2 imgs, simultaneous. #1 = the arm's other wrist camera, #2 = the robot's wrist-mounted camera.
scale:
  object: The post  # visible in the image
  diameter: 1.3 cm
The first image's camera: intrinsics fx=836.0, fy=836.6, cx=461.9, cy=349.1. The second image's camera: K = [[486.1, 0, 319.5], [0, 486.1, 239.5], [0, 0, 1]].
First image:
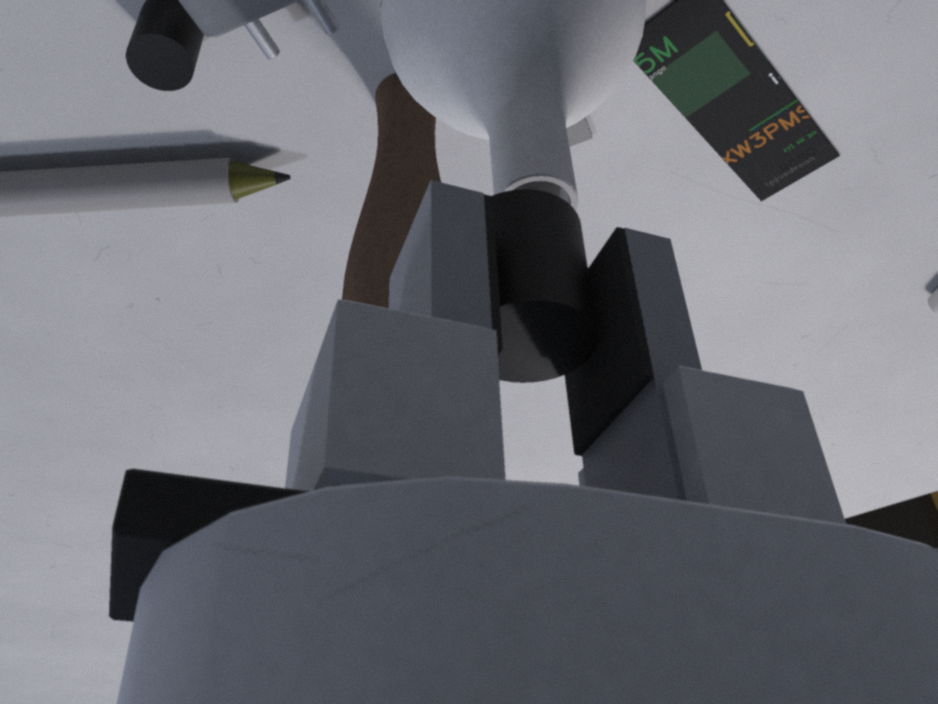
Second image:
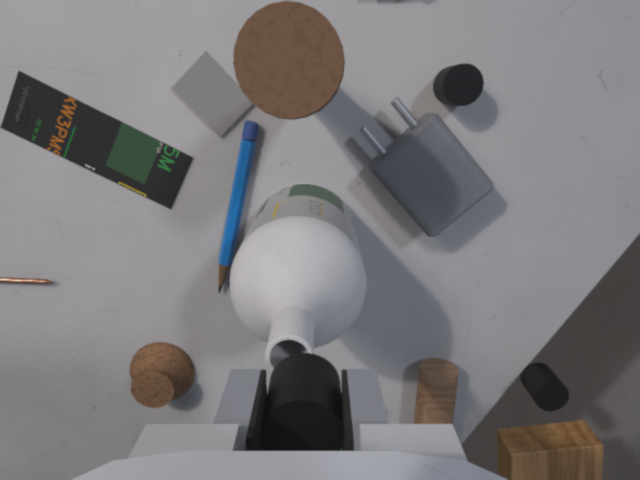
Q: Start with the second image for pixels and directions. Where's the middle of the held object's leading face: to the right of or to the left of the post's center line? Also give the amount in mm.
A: 5 mm right
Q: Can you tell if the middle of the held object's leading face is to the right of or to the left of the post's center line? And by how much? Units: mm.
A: 5 mm right
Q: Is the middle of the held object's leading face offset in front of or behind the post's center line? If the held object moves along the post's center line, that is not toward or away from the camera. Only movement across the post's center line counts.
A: Behind
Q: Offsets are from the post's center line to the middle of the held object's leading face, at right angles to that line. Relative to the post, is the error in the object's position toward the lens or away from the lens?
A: Away from the lens
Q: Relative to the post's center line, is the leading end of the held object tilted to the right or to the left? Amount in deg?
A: 0°
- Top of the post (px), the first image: (536, 207)
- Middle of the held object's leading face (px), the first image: (519, 233)
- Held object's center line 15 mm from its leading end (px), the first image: (527, 313)
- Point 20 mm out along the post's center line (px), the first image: (549, 305)
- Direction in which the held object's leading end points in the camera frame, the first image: [-0.03, -0.80, 0.60]
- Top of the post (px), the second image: (289, 357)
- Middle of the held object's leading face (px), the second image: (304, 384)
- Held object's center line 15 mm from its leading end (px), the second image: (302, 421)
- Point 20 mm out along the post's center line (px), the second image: (283, 402)
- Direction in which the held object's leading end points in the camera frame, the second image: [0.00, -0.27, 0.96]
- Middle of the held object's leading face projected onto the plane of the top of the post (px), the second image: (306, 364)
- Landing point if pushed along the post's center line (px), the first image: (515, 190)
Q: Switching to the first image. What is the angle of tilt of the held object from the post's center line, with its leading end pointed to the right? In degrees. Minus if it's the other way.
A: 0
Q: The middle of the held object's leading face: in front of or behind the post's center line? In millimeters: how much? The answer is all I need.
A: 4 mm in front
